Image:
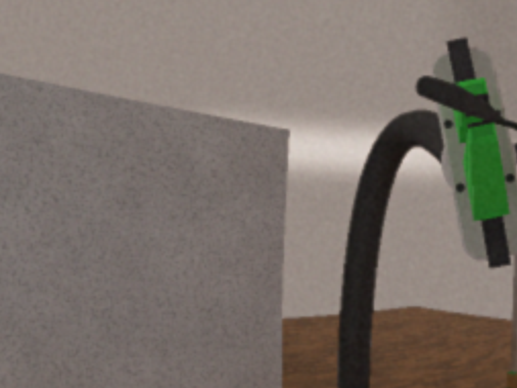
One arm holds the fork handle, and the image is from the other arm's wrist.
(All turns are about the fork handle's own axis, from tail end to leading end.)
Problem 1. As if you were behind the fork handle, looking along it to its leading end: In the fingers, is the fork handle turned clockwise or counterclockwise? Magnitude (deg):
counterclockwise, 31 deg

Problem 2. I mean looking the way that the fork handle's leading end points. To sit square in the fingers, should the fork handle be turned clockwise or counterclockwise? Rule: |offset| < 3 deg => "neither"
clockwise

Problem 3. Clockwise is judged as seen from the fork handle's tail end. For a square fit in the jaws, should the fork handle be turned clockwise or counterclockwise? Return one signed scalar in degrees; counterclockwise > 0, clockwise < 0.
-31
